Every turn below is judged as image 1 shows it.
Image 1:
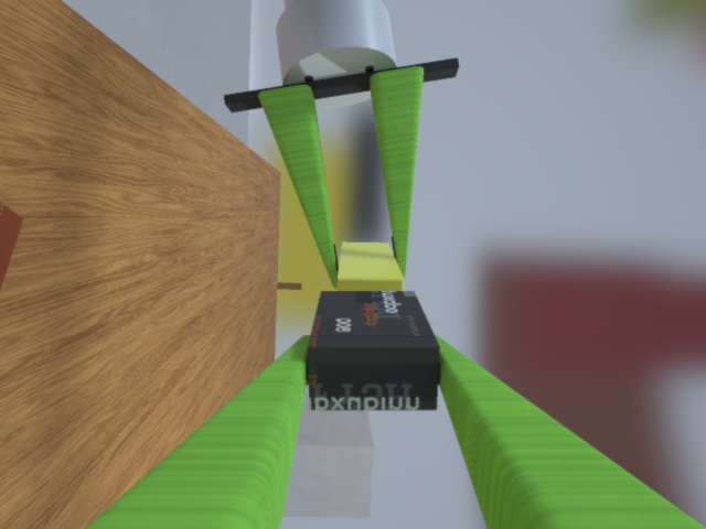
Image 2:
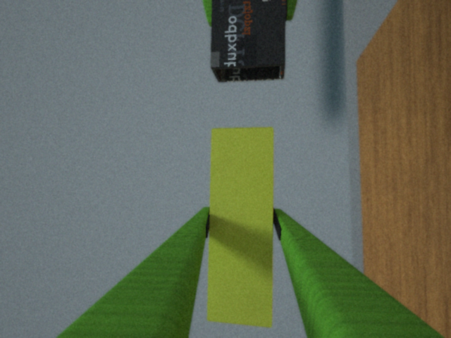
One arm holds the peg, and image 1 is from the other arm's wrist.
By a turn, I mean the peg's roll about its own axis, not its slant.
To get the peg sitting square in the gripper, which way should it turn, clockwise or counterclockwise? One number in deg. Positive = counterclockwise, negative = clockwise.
9
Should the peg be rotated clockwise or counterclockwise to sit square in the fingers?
counterclockwise
